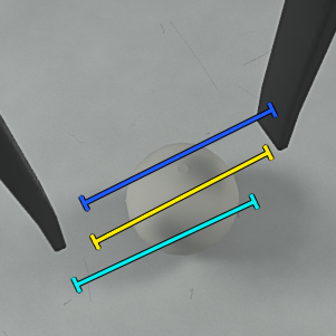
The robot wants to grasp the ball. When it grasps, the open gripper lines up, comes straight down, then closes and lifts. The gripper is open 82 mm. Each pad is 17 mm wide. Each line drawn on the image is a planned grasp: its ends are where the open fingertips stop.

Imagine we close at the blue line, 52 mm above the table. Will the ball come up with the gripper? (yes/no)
no
